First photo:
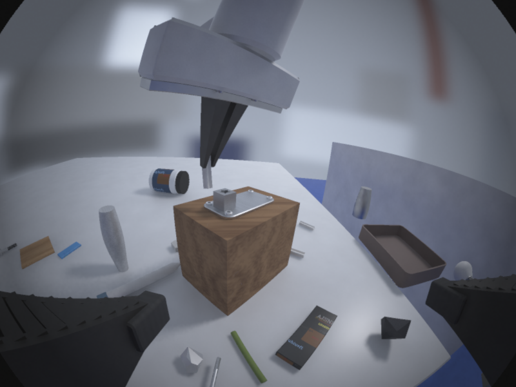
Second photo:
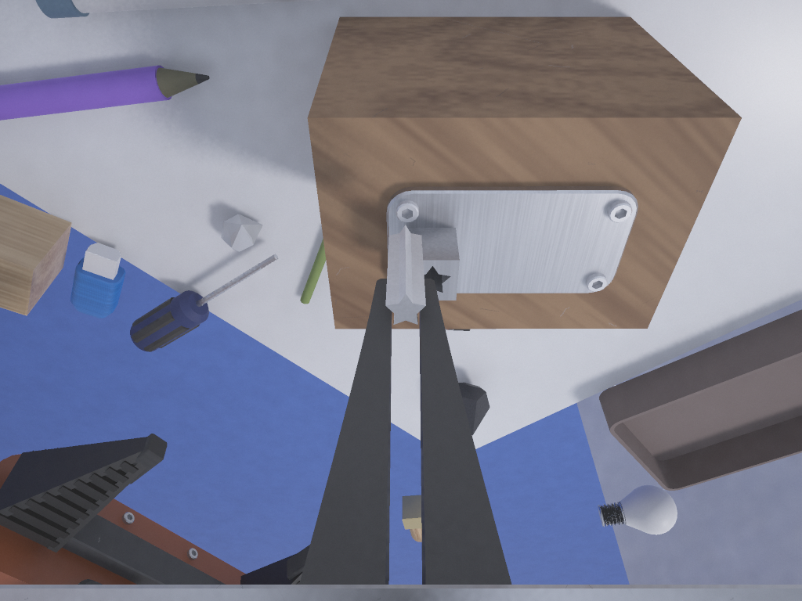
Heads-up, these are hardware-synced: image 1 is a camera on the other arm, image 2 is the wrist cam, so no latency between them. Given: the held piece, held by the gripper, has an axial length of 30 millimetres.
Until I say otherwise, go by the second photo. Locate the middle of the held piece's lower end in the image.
[405, 240]
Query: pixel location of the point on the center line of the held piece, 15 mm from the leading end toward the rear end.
[405, 272]
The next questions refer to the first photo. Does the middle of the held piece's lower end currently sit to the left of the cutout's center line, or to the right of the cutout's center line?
left
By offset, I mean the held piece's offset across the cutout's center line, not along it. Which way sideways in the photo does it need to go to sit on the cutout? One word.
right
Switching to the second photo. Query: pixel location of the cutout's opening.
[432, 280]
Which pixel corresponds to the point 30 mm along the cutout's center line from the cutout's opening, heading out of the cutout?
[437, 371]
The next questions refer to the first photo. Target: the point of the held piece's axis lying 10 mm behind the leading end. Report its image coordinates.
[207, 176]
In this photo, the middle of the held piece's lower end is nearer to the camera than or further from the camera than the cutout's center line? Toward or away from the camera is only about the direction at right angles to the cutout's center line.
further
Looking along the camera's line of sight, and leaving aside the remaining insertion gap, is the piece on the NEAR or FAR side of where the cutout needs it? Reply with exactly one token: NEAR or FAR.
FAR
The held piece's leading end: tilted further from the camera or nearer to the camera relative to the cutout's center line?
nearer
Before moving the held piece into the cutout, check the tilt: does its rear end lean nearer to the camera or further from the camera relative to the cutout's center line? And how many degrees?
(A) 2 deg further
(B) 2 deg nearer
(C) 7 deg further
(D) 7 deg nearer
C
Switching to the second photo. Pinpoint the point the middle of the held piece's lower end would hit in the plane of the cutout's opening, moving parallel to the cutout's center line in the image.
[405, 238]
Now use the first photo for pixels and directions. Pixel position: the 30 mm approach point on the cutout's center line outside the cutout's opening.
[226, 155]
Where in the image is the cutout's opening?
[224, 191]
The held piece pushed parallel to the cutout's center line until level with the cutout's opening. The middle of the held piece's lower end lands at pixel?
[208, 188]
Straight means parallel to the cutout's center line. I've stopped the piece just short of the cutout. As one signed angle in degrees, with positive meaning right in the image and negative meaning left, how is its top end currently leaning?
-6°
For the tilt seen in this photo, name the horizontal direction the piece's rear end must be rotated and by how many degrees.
Right, 6°
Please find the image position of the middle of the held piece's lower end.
[208, 188]
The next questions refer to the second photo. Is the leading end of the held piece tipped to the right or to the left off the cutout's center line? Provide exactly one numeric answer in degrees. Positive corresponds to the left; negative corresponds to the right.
0
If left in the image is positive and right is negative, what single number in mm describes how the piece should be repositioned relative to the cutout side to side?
-6.3 mm
